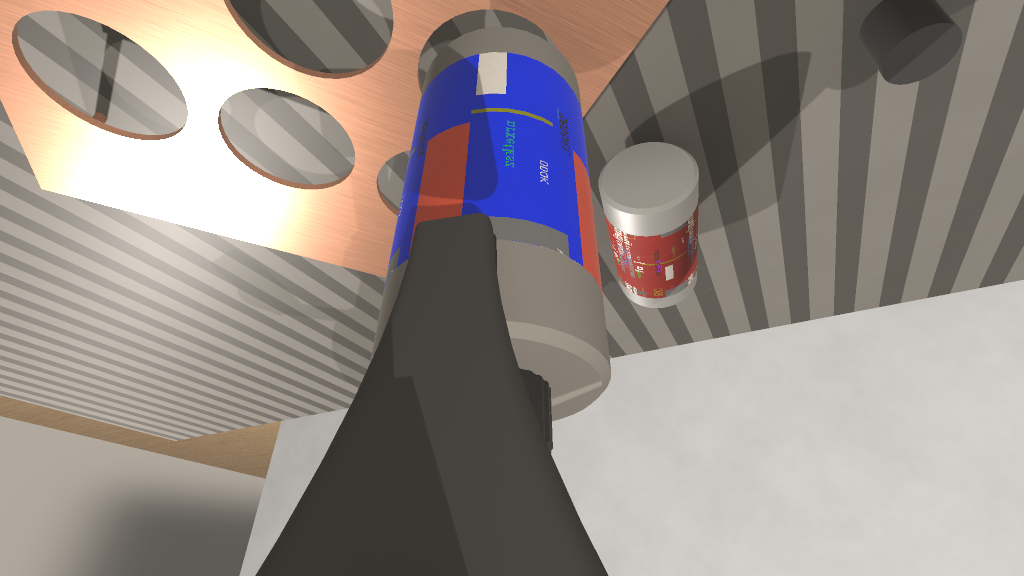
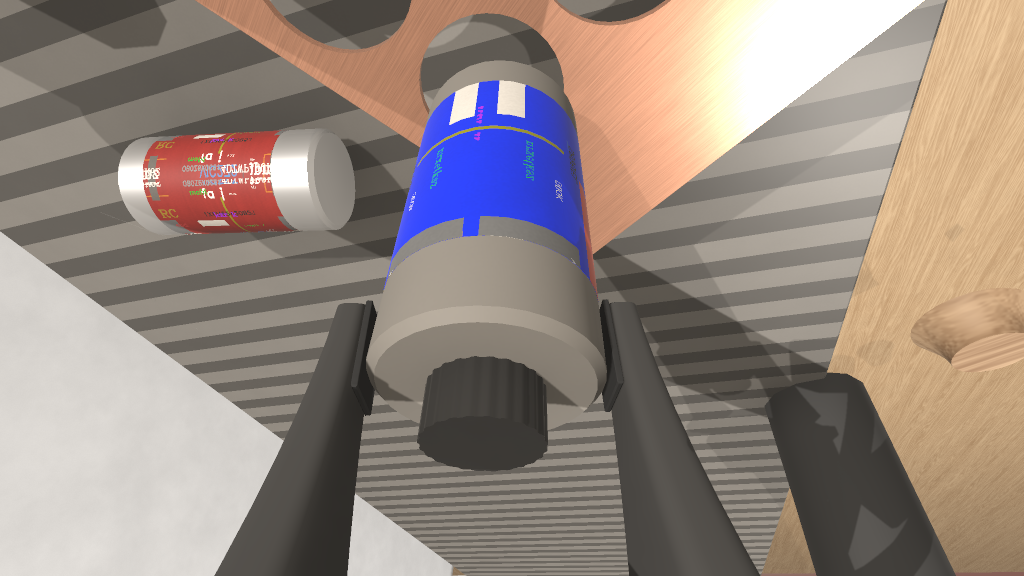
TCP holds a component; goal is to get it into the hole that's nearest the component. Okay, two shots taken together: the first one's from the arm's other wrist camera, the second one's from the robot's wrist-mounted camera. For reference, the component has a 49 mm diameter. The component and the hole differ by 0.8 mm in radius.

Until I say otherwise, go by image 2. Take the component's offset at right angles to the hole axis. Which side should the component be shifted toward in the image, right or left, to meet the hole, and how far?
Left, 5.7 mm
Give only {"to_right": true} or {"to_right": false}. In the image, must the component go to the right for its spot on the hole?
{"to_right": false}
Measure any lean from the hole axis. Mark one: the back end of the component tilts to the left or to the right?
right
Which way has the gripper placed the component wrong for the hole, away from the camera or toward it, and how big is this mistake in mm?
Away from the camera, 4.3 mm.
